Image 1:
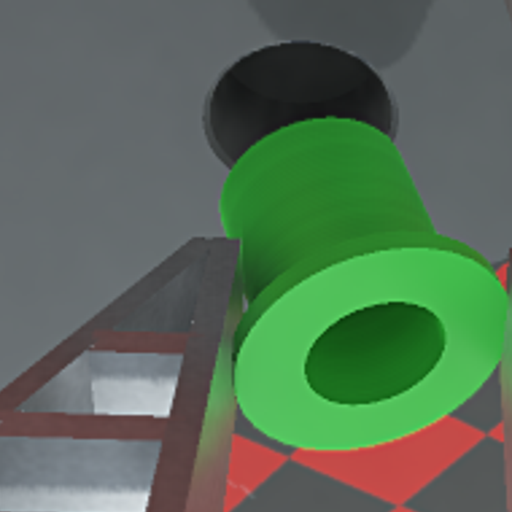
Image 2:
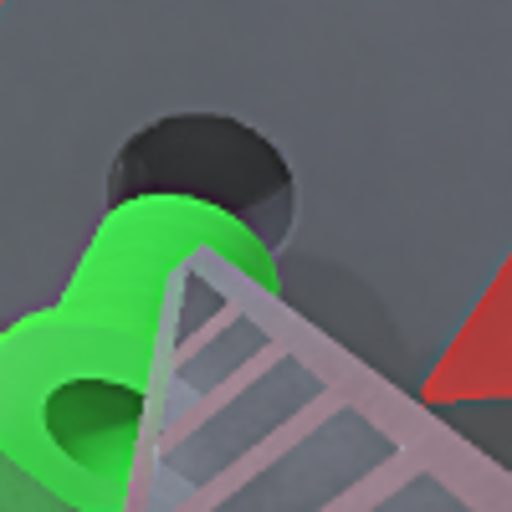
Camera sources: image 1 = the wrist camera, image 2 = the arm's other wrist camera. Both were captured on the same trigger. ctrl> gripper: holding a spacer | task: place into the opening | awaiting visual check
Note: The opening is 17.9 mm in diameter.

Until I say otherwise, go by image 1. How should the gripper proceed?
Tilt the spacer's tail end 14 degrees left, pivoting on its leading end. Shift the spacer 1.1 mm left and 0.6 mm to the far side. Then guide it straight in.
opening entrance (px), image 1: (301, 120)
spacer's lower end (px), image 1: (313, 193)
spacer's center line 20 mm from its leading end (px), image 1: (374, 349)
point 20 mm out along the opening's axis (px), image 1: (301, 262)
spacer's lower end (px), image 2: (185, 271)
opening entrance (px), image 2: (203, 200)
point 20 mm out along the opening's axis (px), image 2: (177, 310)
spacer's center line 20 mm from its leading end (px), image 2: (115, 427)
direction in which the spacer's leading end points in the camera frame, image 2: [0.29, -0.65, 0.70]
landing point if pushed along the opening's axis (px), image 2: (199, 211)
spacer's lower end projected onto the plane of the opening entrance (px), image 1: (312, 116)
